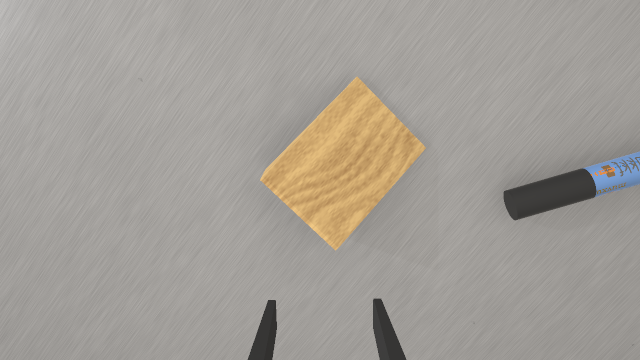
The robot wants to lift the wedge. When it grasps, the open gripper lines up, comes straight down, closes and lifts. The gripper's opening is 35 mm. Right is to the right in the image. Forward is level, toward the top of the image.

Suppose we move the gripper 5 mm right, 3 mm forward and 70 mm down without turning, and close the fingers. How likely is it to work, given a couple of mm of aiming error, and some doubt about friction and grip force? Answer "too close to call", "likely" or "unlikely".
unlikely

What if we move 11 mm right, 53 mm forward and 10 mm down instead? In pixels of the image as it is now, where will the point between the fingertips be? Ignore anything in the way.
[355, 163]

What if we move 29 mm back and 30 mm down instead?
[323, 336]
